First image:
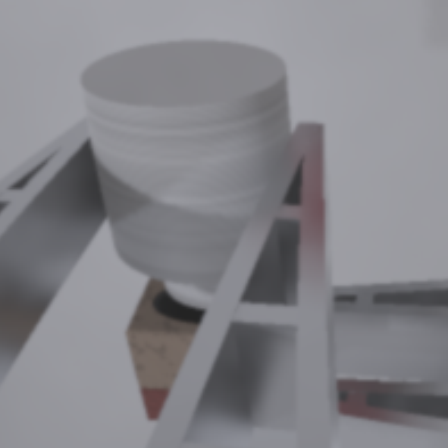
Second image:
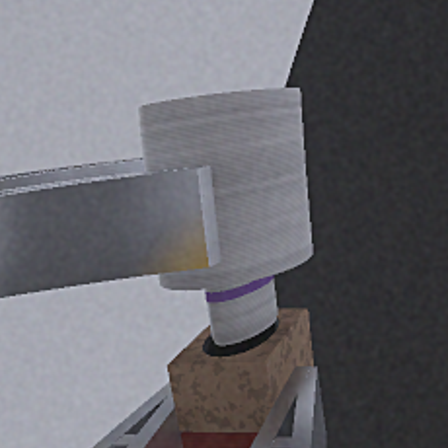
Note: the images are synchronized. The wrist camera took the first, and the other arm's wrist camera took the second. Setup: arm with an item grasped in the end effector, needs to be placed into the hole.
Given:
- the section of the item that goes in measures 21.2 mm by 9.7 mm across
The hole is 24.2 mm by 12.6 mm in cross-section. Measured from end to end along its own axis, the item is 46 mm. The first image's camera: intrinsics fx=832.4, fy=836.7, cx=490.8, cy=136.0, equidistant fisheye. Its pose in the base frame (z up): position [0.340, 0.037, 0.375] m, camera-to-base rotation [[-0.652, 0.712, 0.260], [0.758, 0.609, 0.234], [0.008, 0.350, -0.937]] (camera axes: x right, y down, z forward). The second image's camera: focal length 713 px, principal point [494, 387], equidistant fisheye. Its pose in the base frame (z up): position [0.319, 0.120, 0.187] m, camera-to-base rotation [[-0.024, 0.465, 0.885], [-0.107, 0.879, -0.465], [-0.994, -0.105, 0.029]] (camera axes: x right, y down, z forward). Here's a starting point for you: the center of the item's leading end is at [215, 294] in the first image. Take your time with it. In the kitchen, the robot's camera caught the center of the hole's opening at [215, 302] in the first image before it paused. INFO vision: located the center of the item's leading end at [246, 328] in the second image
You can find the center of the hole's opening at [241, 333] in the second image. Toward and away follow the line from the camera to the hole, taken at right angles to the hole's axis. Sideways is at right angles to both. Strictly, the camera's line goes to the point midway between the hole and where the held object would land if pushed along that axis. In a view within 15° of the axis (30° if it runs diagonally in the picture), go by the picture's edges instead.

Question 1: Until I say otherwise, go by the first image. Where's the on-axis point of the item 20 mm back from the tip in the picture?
[200, 206]

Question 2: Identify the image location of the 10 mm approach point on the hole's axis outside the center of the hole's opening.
[209, 259]

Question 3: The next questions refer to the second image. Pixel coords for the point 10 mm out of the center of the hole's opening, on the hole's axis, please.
[235, 285]

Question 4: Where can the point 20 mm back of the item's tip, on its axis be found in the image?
[233, 231]

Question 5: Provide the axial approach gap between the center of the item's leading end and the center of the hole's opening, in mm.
0.9

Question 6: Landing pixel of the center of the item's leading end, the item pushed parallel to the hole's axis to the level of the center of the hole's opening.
[247, 332]

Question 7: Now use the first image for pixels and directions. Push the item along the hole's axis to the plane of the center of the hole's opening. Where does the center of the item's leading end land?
[216, 298]

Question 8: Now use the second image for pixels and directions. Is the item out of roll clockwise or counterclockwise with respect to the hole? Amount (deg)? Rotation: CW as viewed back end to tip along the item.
11.3° clockwise

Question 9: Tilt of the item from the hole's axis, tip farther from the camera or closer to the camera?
closer

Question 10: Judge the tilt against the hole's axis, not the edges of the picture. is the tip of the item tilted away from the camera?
no

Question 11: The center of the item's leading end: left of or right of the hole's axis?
right

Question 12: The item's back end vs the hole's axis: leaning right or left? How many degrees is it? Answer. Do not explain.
0.8° left

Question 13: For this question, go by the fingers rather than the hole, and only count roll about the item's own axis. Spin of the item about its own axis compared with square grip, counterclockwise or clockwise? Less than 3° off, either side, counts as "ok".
clockwise
